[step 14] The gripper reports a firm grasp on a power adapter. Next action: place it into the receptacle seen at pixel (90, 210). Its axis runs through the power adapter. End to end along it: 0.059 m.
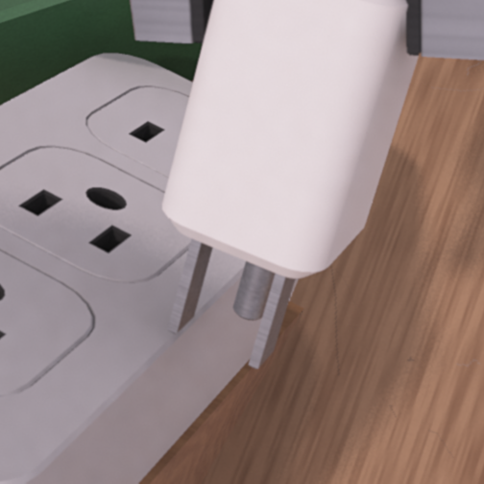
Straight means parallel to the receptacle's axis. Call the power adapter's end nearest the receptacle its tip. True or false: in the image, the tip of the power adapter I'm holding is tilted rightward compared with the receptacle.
True
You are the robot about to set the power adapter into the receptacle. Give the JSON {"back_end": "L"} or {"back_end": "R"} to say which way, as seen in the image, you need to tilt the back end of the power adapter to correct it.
{"back_end": "R"}
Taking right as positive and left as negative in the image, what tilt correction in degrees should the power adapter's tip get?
-5°
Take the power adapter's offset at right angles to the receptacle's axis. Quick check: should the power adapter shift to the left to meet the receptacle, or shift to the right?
It should shift to the left.
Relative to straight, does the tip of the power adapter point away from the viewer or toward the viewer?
toward
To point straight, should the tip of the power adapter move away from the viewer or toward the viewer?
away
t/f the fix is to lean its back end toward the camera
true
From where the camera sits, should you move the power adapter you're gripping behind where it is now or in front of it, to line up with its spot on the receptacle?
Behind
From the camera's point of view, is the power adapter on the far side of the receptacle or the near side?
The near side
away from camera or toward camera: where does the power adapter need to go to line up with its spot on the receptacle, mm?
away from camera, 23 mm
